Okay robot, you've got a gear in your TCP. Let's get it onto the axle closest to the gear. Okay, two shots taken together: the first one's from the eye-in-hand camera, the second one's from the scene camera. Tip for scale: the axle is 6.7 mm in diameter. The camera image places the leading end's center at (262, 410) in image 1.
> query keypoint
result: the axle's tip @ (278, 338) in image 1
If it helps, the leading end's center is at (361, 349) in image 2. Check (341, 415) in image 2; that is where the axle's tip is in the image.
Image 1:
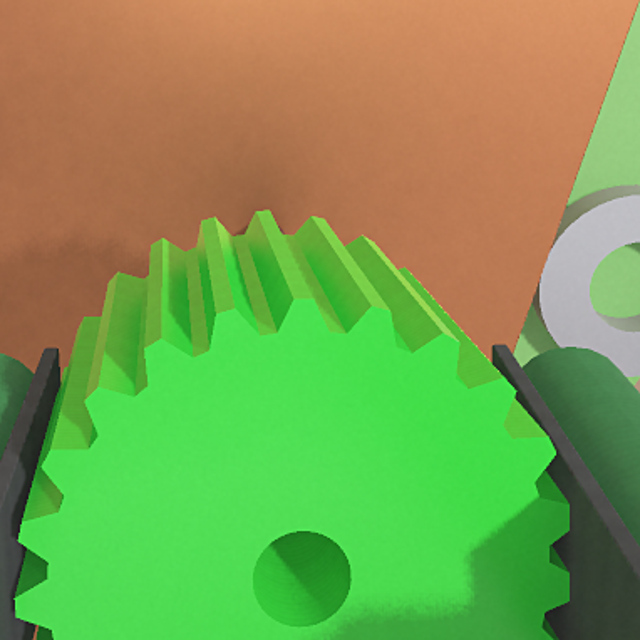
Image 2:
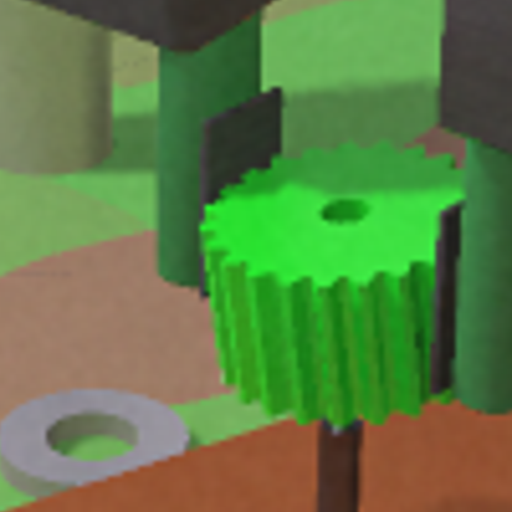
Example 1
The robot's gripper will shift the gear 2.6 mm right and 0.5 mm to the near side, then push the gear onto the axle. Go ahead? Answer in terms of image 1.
Not yet. Tilt the gear's tail end 5 deg left and 7 deg to the far side, pivoting on its leading end. Then make that move, and push it straight on.
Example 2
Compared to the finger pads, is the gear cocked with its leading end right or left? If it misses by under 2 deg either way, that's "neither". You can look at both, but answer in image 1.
left
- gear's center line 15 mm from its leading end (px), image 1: (284, 504)
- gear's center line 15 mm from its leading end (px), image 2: (351, 261)
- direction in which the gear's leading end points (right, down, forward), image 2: [0.09, 0.89, 0.45]
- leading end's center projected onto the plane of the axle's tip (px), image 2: (358, 419)
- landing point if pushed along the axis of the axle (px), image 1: (256, 345)
